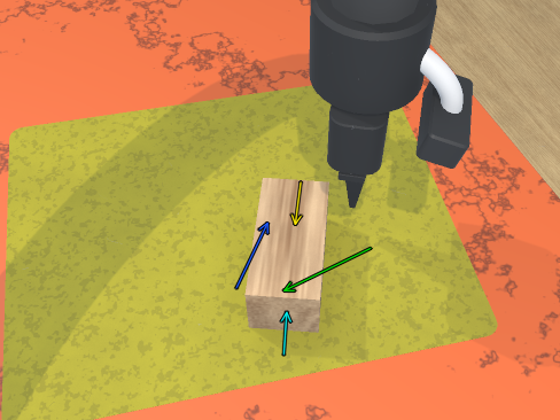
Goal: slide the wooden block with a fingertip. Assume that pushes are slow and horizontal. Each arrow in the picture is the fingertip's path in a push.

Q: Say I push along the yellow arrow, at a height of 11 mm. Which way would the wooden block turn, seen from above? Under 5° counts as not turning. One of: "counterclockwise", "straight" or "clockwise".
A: straight
